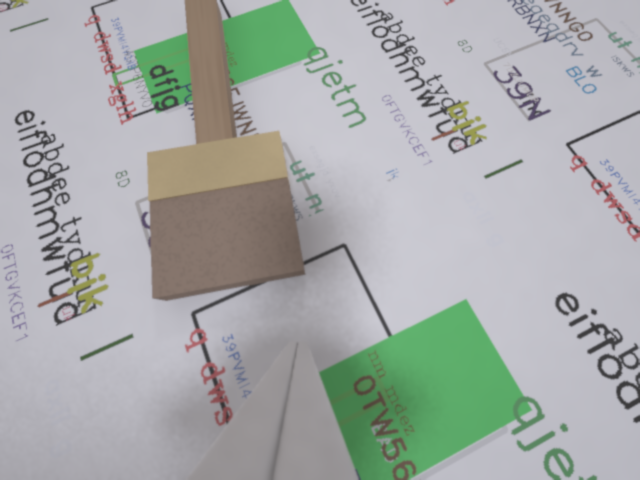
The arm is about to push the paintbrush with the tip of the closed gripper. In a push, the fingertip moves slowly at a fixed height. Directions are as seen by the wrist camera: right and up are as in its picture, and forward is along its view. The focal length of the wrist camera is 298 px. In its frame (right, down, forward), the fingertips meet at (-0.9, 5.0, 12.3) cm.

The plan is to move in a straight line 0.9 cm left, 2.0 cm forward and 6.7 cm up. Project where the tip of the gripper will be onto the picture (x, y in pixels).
(283, 205)

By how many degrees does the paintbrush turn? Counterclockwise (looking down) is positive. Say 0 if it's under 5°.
12
